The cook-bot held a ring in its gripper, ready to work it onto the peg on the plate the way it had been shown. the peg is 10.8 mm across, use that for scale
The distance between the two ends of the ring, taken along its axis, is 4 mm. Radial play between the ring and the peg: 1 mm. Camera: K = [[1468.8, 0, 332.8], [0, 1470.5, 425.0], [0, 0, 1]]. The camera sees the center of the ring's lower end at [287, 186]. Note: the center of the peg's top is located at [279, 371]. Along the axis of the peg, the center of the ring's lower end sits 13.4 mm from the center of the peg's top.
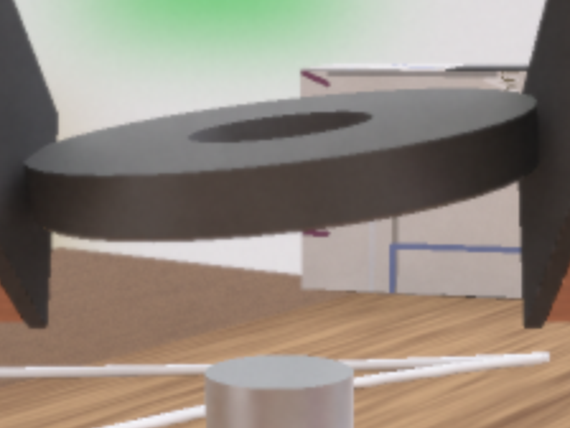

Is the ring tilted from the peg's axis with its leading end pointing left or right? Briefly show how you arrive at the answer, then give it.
Leading end at [287, 186]
10 mm back along its center line: [269, 39]
If it were straight, that would be at [285, 38]
The difference has a component of 16.3 px left
At about 14.74 px/mm, that's 16.3 / 14.74 = 1.1 mm
Its tail end leans asin(1.1 / 10) = 6° that way, so its leading end points right
Answer: right

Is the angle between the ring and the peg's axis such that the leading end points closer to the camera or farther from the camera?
farther

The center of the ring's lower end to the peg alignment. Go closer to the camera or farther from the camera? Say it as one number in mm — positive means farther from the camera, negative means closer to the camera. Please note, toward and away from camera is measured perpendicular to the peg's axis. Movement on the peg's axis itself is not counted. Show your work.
Leading end at [287, 186], peg at [279, 371]
Gap along the axis ≈ 13.4 mm
Pushed straight on, it lands at [288, 373]
Its miss has a component of 2.0 px closer to the camera
Scale that way ≈ 3.16 px/mm
Offset = 2.0 / 3.16 = 0.6 mm
Answer: 0.6
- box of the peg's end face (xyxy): [204, 354, 353, 389]
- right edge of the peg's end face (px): [353, 370]
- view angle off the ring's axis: 81°
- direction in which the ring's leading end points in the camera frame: [0.11, 0.94, 0.32]
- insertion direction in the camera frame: [0.00, 0.96, 0.26]
